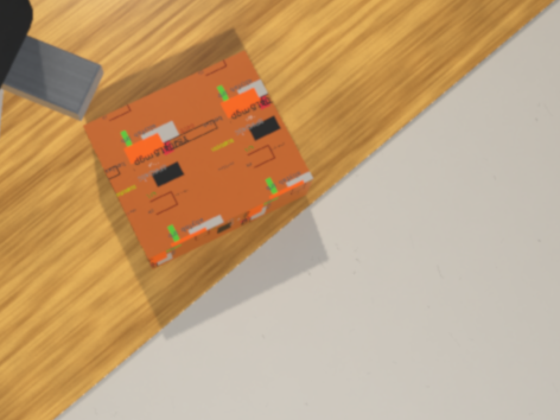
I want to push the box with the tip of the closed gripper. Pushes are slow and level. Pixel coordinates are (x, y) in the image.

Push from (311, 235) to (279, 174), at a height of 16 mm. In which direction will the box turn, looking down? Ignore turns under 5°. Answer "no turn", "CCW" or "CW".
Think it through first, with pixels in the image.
In the image, it goes mostly up.
The center of mass is at (198, 161).
The push's line passes right of the center of mass.
Pushing up, right of the center of mass, turns it counterclockwise.
Answer: CCW
